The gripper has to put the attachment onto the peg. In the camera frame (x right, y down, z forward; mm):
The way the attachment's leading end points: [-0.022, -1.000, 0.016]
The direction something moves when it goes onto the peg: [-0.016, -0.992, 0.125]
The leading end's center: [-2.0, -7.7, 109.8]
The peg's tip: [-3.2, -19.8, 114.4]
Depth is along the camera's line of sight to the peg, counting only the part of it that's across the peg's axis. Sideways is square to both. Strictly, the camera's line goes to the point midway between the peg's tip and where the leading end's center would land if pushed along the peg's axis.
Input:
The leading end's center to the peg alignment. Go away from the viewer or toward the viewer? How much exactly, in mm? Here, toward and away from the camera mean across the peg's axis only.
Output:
3.0 mm away
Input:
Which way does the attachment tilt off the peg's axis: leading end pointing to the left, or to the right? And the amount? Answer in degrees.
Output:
0°
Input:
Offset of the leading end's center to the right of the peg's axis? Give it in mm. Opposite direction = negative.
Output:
0.9
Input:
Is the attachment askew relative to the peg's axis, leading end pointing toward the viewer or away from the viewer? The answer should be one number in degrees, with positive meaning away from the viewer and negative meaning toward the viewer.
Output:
-6
